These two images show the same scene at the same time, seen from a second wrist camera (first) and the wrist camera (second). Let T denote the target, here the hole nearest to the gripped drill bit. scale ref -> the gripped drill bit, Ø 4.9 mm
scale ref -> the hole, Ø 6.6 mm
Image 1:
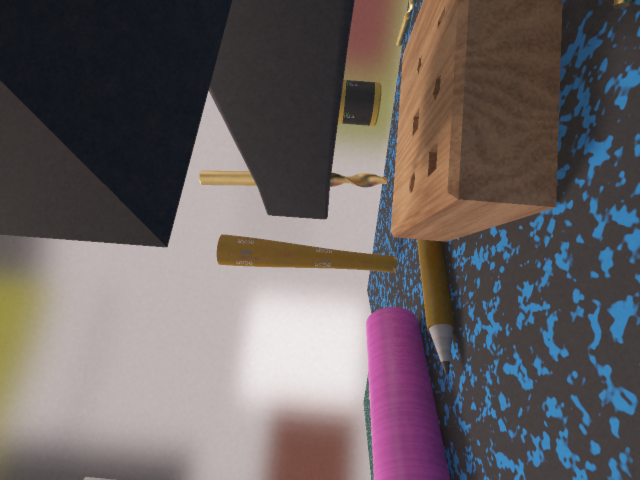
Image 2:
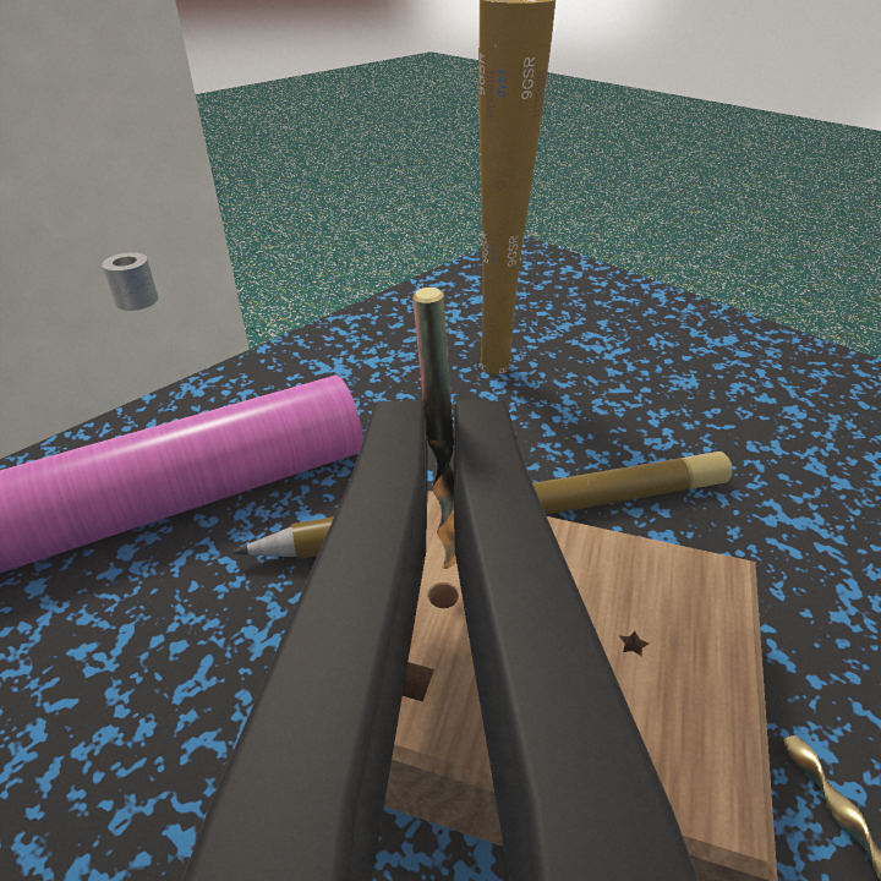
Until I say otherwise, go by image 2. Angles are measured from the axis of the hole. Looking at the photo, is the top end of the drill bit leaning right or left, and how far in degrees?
Left, 3.8°

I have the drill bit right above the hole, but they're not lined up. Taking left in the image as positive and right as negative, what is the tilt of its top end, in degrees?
3.8°

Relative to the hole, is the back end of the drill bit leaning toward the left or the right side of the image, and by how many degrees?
Toward the left side, 3.8 degrees

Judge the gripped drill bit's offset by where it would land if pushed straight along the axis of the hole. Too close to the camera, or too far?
Too far.

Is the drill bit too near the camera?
No

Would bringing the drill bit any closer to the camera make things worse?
No

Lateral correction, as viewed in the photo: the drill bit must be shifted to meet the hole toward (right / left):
Left

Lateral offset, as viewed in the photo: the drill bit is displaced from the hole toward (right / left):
Right

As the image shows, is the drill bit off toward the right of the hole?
Yes
